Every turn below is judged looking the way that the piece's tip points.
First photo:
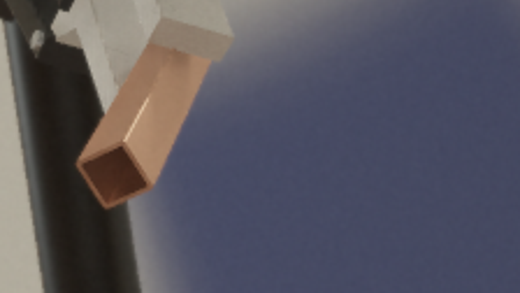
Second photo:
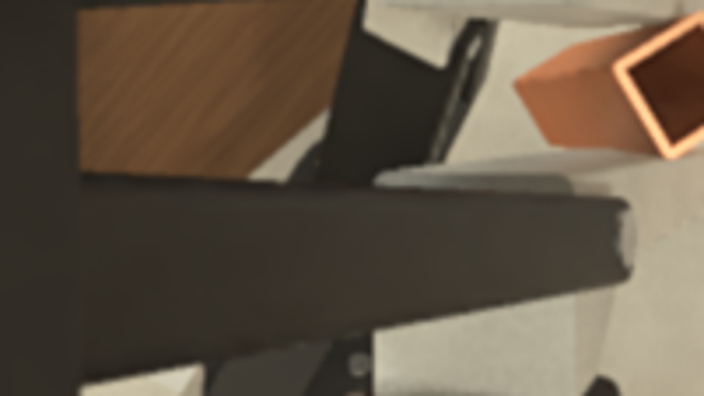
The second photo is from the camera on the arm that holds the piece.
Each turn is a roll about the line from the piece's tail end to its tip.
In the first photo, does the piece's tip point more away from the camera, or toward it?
toward
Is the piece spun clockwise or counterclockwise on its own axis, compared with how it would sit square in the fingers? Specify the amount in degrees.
31 degrees counterclockwise
